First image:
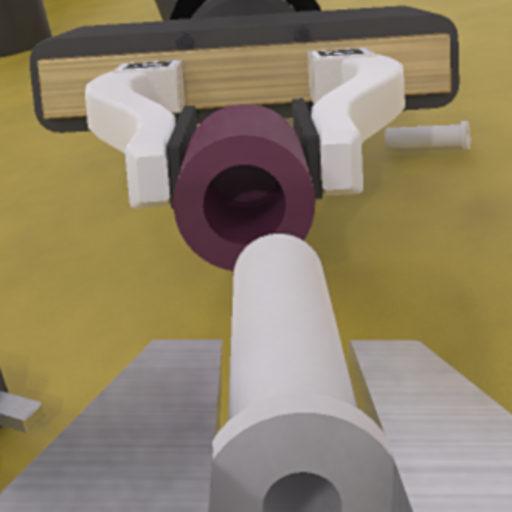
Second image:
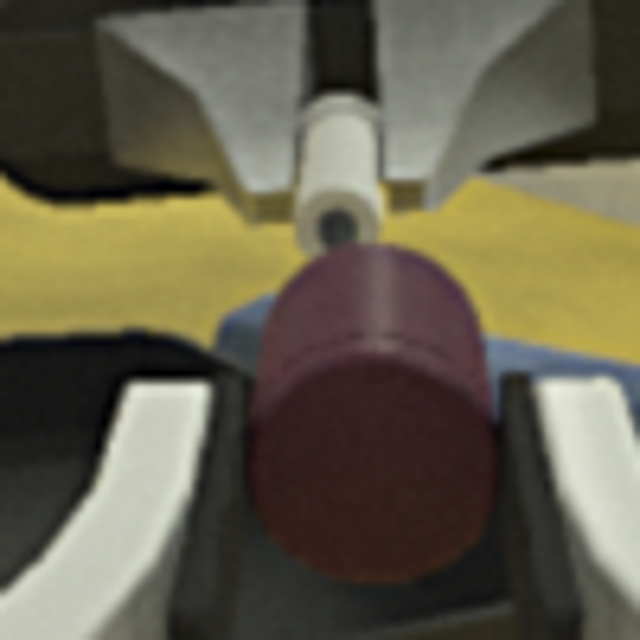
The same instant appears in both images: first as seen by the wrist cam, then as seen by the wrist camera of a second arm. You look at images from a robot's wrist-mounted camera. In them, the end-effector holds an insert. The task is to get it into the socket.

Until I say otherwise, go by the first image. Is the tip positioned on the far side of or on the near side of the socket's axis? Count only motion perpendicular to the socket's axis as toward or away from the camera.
Near side
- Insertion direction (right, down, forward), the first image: [-0.02, -0.16, 0.99]
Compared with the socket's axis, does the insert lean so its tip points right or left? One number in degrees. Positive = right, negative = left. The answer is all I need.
0
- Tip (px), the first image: (278, 276)
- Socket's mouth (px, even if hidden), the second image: (372, 346)
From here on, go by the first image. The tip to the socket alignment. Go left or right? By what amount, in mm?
Left, 3.5 mm
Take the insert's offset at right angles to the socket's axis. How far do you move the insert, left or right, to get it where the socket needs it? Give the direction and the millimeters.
3.5 mm left
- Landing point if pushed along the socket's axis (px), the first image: (270, 194)
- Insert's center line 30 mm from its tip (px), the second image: (341, 150)
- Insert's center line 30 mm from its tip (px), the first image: (298, 473)
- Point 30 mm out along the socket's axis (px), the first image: (243, 299)
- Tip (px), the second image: (337, 229)
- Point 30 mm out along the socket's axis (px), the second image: (371, 234)
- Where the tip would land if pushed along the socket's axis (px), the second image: (331, 334)
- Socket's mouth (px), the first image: (244, 204)
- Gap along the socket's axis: 28.1 mm
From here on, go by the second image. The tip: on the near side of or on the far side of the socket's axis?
Near side
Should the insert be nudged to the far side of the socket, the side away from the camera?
Yes
